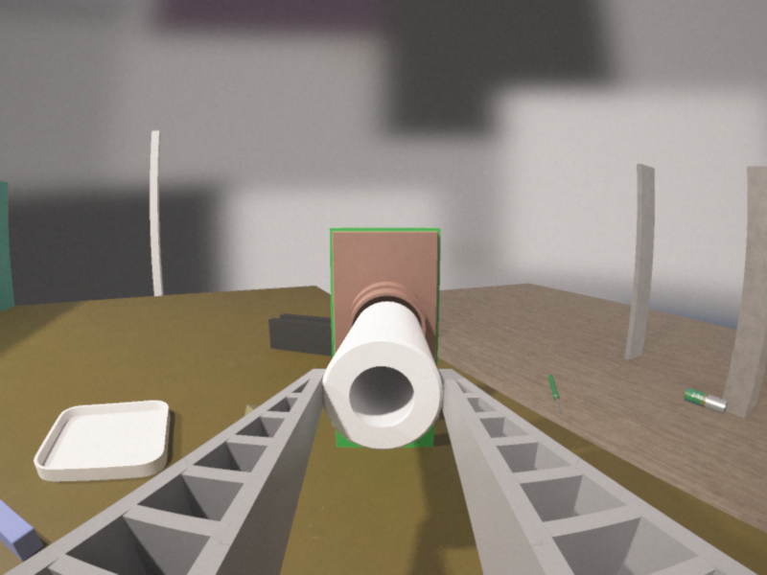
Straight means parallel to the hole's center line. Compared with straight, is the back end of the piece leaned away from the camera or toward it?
Toward the camera
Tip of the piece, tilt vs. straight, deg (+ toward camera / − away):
-5°
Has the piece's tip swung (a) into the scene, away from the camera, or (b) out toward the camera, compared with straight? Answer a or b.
a
